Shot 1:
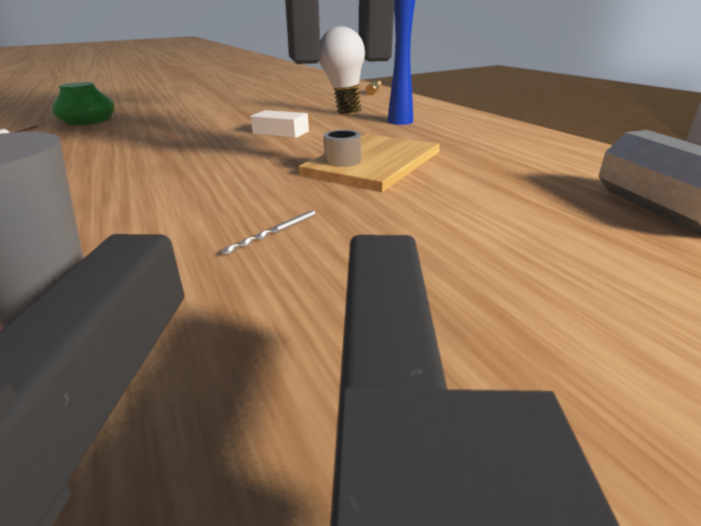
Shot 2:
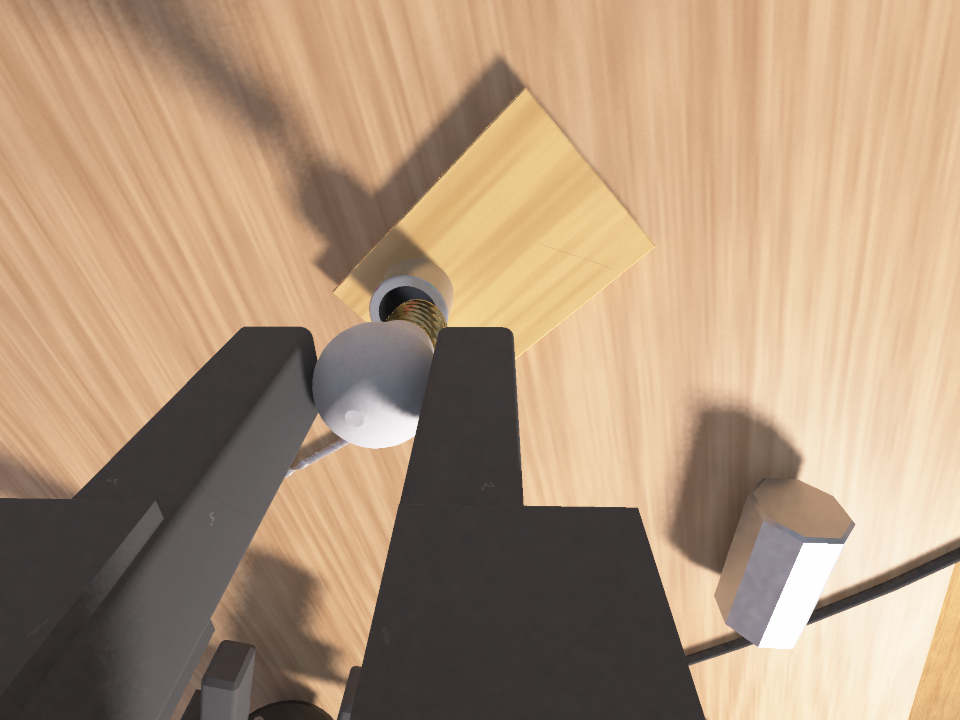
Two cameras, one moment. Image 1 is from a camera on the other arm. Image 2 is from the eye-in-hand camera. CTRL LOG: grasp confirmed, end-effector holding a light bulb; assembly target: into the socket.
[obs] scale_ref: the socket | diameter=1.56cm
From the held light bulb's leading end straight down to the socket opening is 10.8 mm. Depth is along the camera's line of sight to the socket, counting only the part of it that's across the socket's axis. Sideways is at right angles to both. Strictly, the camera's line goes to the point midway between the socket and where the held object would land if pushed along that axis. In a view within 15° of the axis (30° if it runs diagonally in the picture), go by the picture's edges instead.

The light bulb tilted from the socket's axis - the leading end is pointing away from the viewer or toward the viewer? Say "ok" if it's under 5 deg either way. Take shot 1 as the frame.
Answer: ok

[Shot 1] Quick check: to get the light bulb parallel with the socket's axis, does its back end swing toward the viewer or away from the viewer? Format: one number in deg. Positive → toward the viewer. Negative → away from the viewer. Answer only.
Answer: 0

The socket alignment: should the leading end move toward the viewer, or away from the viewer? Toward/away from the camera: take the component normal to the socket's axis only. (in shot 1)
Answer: Toward
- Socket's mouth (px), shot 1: [342, 134]
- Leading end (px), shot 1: [349, 112]
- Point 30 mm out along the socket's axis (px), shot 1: [339, 75]
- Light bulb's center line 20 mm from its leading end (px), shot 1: [343, 72]
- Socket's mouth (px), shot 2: [408, 314]
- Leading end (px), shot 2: [420, 325]
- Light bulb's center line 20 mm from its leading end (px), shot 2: [393, 362]
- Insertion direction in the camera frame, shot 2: [0.05, -0.48, 0.88]
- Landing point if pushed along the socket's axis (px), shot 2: [426, 307]
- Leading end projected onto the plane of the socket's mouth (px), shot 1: [349, 132]
